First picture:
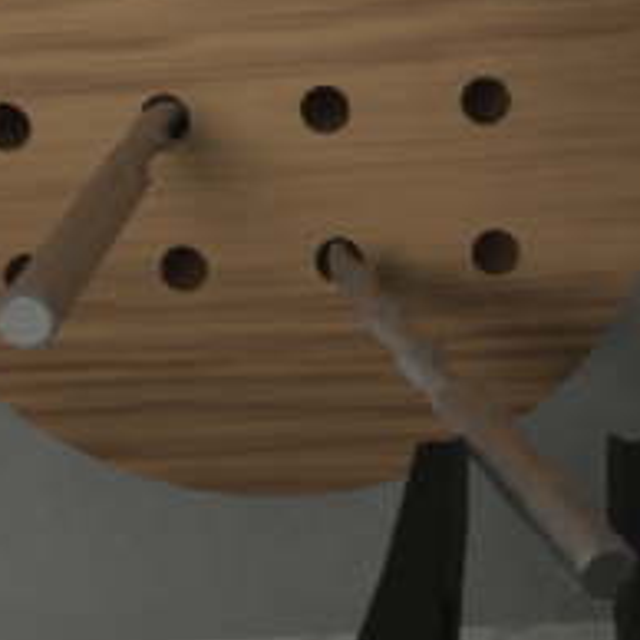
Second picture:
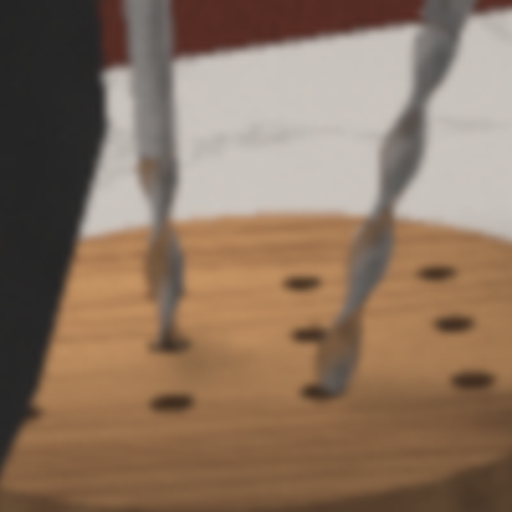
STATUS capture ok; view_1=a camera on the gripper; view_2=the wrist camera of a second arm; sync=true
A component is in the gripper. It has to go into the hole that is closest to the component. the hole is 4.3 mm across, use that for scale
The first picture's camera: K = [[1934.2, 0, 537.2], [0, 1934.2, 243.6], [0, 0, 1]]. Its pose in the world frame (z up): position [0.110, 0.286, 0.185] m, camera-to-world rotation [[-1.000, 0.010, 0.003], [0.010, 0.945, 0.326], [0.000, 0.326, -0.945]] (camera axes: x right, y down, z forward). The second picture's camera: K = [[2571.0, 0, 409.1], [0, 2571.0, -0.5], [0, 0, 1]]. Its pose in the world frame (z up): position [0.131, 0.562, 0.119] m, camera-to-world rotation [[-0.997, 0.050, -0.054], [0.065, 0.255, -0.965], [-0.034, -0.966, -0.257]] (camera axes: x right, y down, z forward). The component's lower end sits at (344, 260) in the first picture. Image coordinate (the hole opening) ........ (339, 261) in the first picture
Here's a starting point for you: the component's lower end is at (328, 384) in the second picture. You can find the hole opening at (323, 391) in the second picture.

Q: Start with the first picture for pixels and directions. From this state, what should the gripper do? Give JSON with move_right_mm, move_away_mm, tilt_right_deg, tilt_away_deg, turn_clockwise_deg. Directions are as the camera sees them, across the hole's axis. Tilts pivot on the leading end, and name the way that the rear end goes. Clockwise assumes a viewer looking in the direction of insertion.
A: {"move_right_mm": -0.4, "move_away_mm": 0.4, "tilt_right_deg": -18, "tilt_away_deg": 8, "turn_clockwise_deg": 0}
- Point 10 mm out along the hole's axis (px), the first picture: (327, 301)
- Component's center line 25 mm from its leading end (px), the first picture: (422, 354)
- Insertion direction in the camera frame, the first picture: [0.00, -0.33, 0.95]
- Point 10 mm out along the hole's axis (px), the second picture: (318, 289)
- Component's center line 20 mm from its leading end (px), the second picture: (392, 184)
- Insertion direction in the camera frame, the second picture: [0.03, 0.97, 0.26]
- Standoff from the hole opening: 0.5 mm
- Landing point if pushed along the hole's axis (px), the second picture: (328, 390)
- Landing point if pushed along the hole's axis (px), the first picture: (344, 258)
